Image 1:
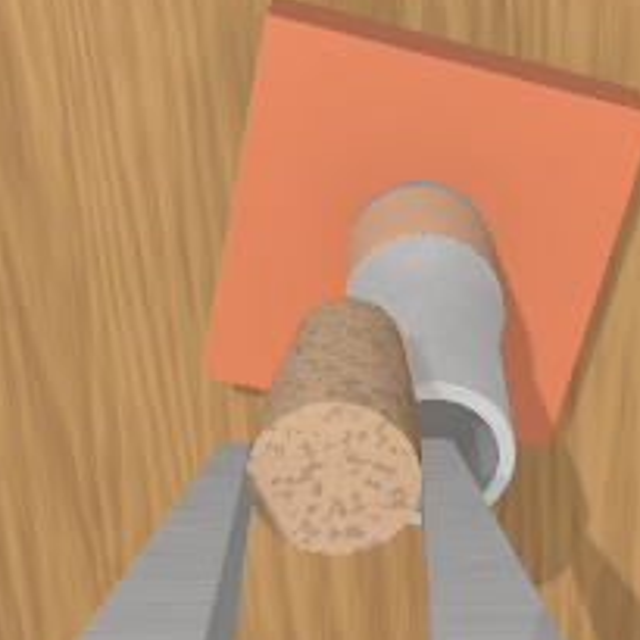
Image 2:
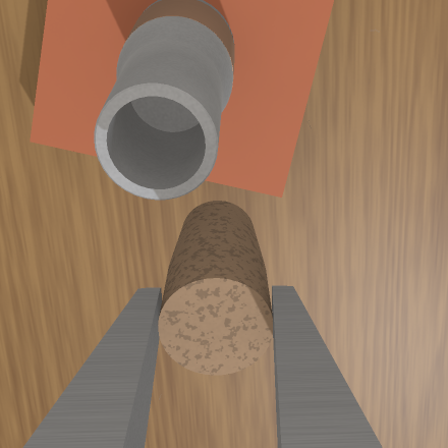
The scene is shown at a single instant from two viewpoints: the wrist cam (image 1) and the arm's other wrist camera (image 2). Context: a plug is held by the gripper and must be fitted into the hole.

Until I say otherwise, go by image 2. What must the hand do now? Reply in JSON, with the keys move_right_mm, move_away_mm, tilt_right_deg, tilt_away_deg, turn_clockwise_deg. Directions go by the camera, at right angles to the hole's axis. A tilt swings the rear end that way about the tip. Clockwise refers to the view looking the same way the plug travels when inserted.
{"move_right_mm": -16.8, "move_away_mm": -18.0, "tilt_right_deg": -1, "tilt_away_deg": -1, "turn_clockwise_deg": 0}
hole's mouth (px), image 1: [433, 457]
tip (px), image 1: [348, 347]
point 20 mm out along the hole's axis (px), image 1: [437, 524]
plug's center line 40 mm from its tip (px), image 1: [335, 475]
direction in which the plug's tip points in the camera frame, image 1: [-0.07, -0.46, 0.89]
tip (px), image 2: [218, 233]
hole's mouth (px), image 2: [156, 143]
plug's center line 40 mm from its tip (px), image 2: [216, 324]
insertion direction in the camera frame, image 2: [-0.09, -0.46, 0.88]
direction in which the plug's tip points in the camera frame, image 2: [-0.11, -0.48, 0.87]
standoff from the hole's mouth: 2.1 mm
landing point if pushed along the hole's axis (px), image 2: [218, 229]
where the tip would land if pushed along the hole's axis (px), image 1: [349, 341]

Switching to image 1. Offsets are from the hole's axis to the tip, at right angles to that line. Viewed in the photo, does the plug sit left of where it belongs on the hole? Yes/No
Yes

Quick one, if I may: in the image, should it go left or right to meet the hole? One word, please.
right

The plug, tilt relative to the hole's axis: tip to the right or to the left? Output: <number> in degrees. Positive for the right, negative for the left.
1

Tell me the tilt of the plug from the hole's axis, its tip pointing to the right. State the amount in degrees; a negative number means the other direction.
1
